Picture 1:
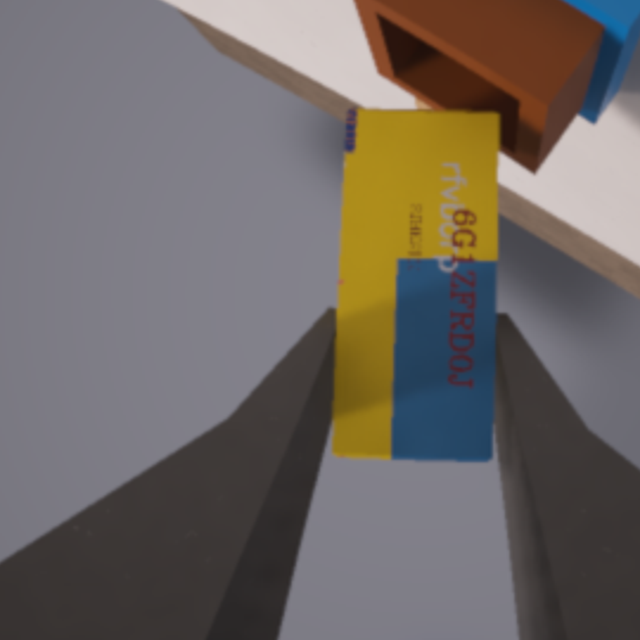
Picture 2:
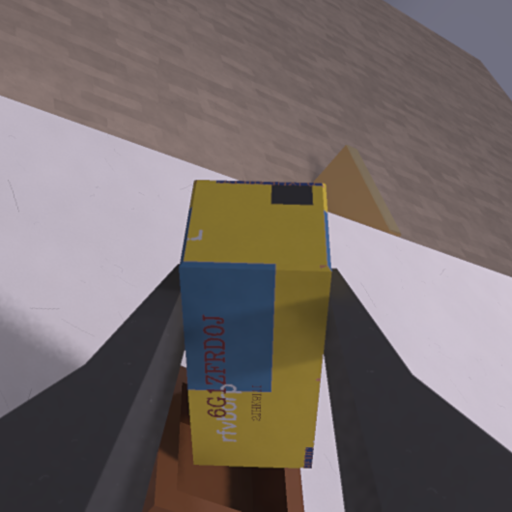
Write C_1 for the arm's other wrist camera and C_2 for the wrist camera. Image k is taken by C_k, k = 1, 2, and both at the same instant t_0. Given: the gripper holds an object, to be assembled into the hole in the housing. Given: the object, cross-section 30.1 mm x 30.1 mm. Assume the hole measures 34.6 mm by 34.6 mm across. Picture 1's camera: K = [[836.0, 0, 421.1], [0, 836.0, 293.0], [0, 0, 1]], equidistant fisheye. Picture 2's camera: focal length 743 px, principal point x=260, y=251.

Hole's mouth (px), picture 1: x=450, y=87
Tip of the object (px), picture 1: x=423, y=131
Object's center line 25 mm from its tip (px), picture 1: x=419, y=245
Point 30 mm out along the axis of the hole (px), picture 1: x=367, y=198
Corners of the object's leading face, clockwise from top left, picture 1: x=352, y=107, x=494, y=111, x=484, y=153, x=362, y=149
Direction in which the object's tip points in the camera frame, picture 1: [0.03, -0.99, 0.13]
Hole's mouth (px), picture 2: x=233, y=452
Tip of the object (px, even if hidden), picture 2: x=254, y=420
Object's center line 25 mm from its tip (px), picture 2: x=255, y=358
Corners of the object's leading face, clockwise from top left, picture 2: x=206, y=378, x=306, y=381, x=308, y=467, x=197, y=463
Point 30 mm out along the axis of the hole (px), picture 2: x=298, y=392
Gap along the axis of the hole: 10.7 mm
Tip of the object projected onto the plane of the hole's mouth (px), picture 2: x=233, y=440
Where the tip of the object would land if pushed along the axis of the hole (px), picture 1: x=451, y=93

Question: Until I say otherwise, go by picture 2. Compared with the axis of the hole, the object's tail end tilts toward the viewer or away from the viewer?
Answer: Toward

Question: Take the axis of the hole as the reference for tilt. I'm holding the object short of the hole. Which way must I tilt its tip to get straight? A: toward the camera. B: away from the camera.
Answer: A

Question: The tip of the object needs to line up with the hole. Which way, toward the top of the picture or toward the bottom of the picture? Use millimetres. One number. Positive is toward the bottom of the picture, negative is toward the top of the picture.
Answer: 2.5

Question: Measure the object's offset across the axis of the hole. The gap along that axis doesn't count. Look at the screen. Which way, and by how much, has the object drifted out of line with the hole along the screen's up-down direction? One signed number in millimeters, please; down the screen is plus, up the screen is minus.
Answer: -2.5 mm

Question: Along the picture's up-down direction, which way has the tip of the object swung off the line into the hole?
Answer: Downward

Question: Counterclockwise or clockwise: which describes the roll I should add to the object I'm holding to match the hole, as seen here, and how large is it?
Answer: Counterclockwise, 4°.

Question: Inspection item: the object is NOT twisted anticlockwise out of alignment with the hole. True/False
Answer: True

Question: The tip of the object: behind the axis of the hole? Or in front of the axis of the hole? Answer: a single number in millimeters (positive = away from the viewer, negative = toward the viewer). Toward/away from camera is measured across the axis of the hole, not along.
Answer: 2.8
